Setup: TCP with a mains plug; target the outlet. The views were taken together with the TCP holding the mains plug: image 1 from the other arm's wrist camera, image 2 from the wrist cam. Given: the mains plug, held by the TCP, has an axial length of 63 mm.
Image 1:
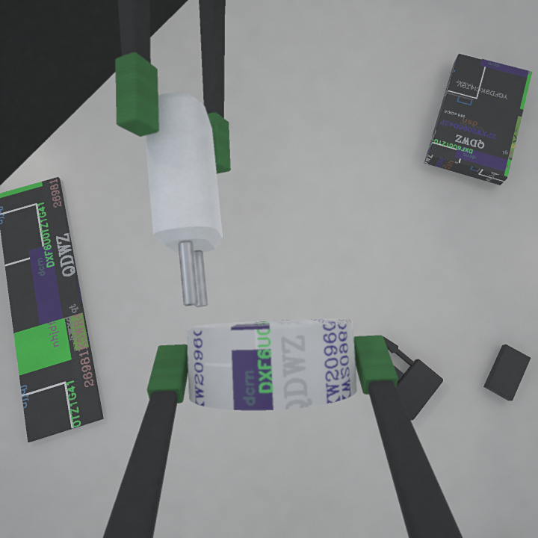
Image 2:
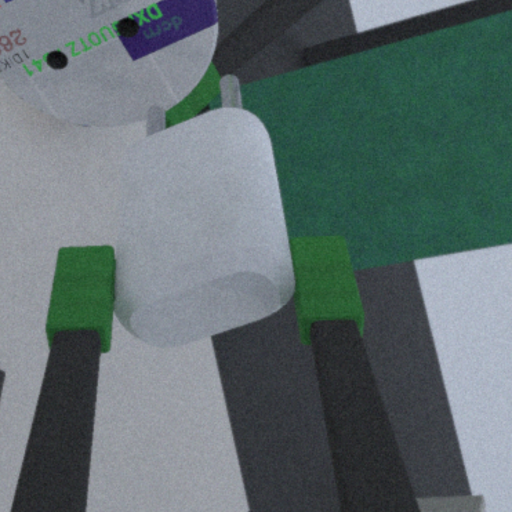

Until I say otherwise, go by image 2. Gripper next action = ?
Tilt the mains plug's rear end 3 deg closer to the camera, pivoting on its tip. Shift the mains plug 24.1 mm left and 8.6 mm closer to the camera. Then slide it straight in.
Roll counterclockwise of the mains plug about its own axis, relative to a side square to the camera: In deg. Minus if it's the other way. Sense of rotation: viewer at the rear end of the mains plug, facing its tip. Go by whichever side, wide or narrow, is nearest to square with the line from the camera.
23
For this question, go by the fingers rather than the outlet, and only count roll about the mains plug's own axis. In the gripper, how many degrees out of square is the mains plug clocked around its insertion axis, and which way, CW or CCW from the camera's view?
24° CCW
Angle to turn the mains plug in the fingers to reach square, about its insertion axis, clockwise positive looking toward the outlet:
+24°
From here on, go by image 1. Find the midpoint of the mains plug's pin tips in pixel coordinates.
(196, 306)
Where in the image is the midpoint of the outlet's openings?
(262, 322)
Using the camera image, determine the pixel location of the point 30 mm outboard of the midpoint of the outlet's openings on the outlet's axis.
(258, 237)
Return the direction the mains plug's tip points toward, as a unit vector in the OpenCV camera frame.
[0.11, 0.99, -0.10]
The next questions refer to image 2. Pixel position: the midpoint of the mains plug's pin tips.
(192, 96)
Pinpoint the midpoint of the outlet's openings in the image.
(92, 44)
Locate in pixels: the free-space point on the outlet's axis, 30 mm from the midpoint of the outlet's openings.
(79, 114)
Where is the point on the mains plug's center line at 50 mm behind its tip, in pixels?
(201, 254)
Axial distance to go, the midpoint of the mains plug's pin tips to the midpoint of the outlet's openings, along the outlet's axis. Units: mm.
6.5 mm
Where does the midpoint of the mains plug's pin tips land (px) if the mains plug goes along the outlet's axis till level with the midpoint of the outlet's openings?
(191, 82)
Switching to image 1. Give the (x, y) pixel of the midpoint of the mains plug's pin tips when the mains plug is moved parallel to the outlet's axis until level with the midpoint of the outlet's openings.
(197, 327)
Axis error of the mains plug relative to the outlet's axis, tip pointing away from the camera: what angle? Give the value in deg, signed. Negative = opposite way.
-1
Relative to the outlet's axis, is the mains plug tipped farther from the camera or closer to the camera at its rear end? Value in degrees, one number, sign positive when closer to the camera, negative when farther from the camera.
-1
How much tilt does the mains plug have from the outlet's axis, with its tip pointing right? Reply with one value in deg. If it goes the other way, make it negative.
3
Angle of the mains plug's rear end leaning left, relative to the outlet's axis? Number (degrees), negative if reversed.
3
